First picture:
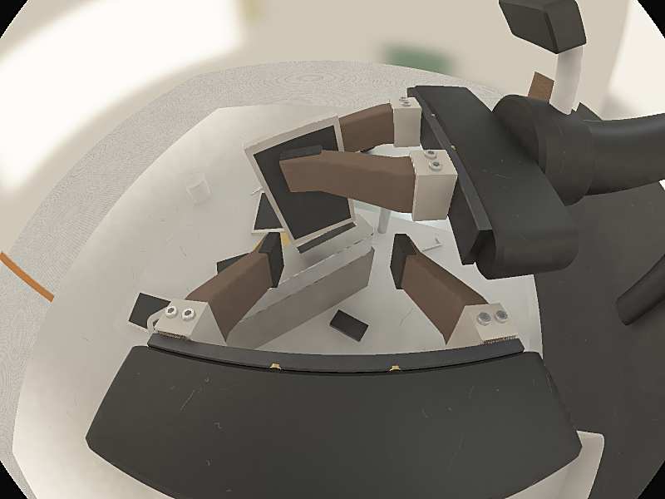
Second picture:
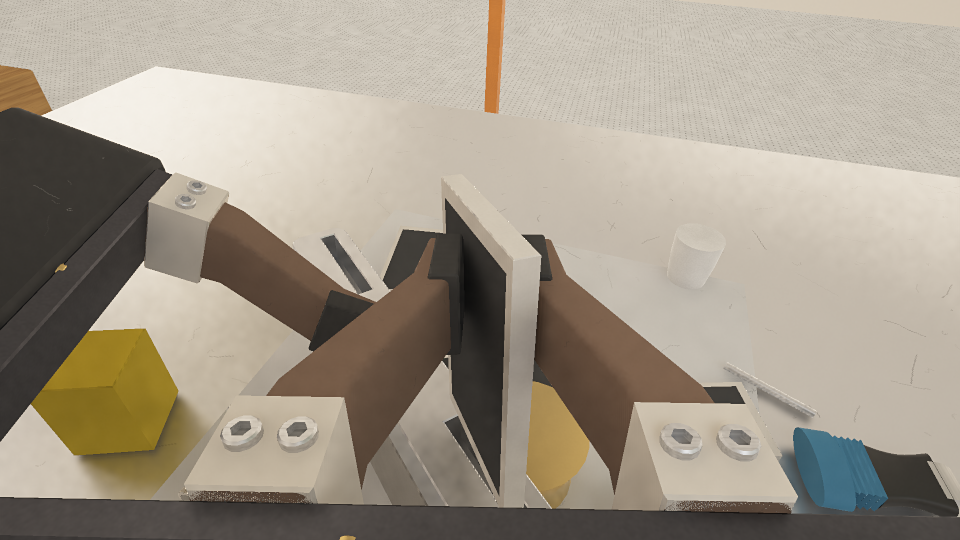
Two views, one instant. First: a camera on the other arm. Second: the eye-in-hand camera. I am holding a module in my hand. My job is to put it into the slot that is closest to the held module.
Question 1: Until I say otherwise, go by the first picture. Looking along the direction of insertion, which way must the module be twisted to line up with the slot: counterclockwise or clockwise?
counterclockwise
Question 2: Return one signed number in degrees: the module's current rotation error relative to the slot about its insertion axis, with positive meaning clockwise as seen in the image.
12
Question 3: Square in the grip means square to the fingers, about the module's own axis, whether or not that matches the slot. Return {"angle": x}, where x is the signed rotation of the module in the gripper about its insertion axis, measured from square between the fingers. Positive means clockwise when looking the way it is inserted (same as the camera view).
{"angle": -22}
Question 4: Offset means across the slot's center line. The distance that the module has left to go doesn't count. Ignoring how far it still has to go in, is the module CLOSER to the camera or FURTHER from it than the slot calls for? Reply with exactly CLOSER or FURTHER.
CLOSER
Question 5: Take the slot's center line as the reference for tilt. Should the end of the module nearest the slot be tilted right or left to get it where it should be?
left
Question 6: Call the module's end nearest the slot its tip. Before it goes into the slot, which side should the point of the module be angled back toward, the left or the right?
It should be angled back toward the left.
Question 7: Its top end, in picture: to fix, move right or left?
right
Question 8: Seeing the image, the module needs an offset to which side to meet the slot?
The right
